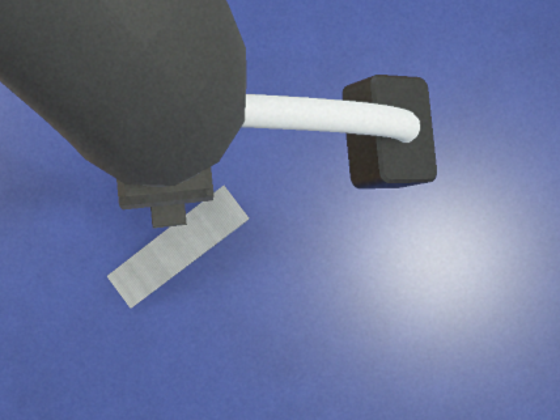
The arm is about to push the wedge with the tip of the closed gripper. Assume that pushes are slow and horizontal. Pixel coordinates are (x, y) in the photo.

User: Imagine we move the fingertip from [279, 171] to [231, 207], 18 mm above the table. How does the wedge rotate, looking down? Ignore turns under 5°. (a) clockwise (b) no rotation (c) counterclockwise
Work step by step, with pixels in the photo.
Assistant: In the photo, it goes mostly left.
The center of mass is at [192, 236].
The push's line passes through the center of mass.
Pushing left, through the center of mass, slides it with almost no turn.
Answer: b
